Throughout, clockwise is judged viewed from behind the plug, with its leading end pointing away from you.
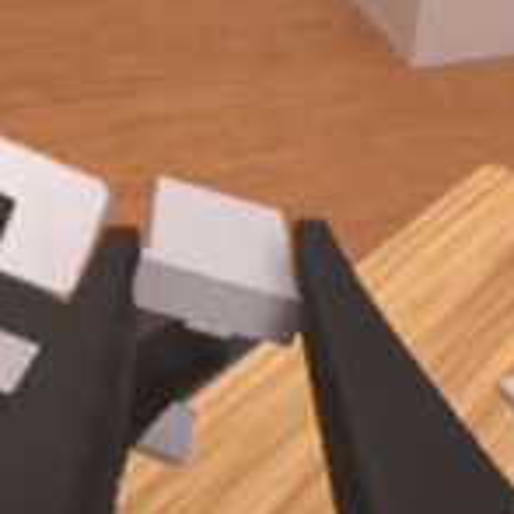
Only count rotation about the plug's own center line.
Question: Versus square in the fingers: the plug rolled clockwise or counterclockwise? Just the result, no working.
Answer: clockwise
